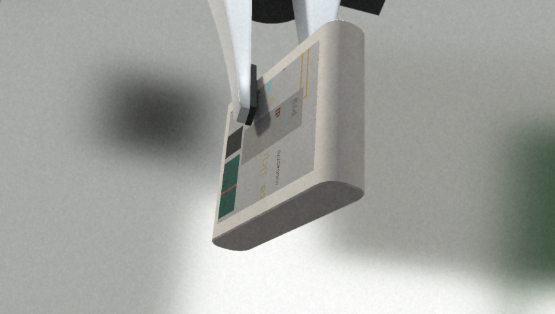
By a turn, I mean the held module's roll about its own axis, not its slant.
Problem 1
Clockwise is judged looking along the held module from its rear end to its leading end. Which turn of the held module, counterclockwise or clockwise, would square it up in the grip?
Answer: clockwise
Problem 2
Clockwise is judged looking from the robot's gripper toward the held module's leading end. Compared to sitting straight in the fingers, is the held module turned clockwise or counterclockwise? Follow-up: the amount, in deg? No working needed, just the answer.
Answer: 18° counterclockwise
